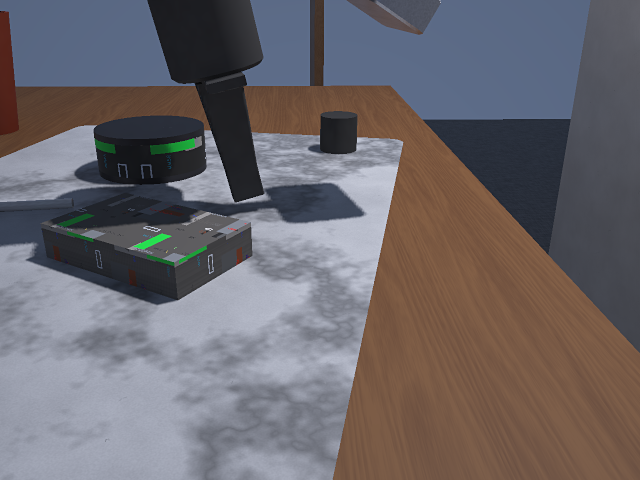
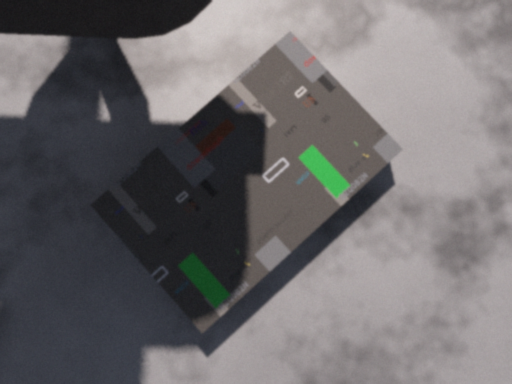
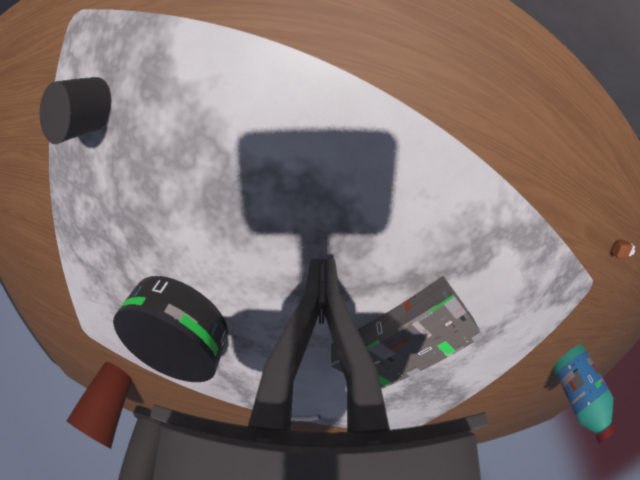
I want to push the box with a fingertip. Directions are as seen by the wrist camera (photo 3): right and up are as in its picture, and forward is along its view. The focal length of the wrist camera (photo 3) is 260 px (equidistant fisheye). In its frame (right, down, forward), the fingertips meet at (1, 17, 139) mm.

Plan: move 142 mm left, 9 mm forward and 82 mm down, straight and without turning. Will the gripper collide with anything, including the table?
Yes.

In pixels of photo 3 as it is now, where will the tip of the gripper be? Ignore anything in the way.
(137, 369)

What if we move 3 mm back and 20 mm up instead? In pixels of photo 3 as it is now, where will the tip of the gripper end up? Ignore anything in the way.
(322, 234)
